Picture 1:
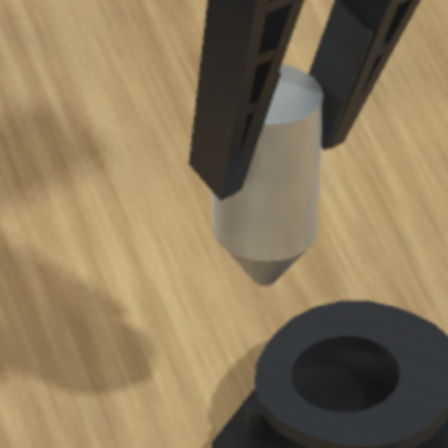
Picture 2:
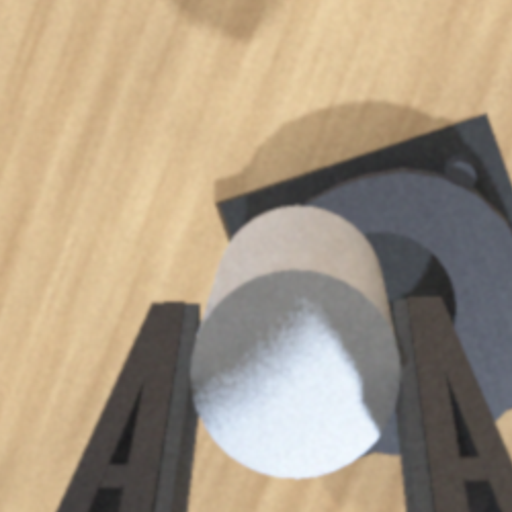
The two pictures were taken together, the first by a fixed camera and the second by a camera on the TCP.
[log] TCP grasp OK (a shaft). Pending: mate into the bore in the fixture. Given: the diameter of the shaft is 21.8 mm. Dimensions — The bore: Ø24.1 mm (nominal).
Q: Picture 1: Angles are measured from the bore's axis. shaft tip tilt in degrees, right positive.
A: -4

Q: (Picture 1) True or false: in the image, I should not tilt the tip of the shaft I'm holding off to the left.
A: True

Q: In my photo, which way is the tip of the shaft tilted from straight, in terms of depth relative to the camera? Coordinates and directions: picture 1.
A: Toward the camera

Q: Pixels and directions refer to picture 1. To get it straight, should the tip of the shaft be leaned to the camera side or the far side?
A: Lean it 4° to the far side.

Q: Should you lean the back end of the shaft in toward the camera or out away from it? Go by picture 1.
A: toward

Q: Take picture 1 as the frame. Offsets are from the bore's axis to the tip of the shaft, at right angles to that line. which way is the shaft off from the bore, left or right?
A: left

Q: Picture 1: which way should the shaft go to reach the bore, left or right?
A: right

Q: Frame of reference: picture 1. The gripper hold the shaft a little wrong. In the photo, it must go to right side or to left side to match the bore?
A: Right side

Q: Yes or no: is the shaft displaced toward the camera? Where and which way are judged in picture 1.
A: No
